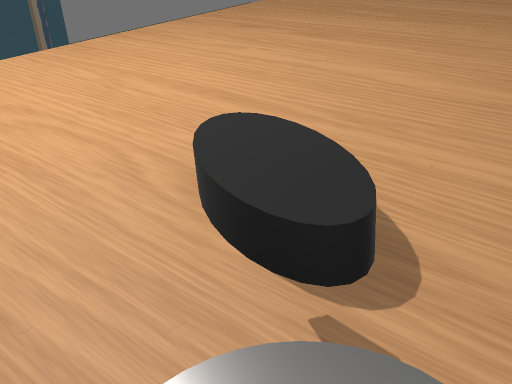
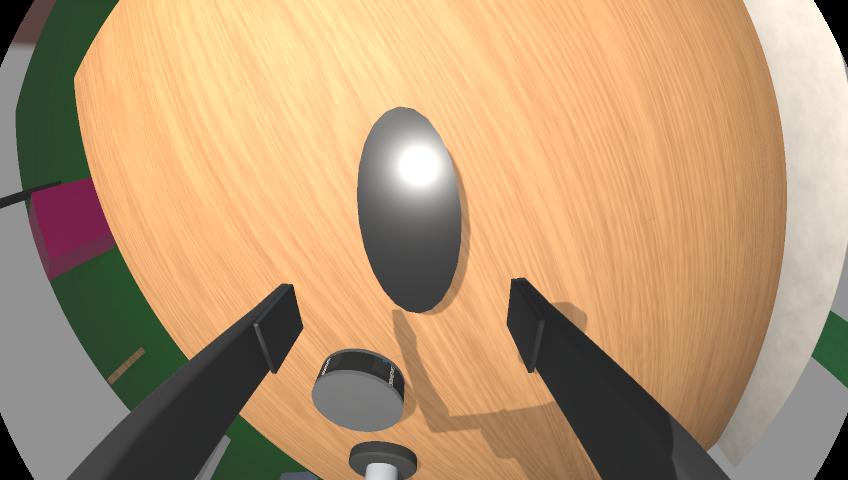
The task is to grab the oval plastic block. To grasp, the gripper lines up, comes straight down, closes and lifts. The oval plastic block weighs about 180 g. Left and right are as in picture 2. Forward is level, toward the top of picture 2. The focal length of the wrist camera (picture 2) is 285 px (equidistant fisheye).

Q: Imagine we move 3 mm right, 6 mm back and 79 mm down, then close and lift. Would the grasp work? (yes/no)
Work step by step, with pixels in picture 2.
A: Open fingertips: [349, 255] and [477, 250]
Their height above the table: 31 mm
Way in: clear.
Between the pads: nothing. They close 4 mm short of it.
Answer: no
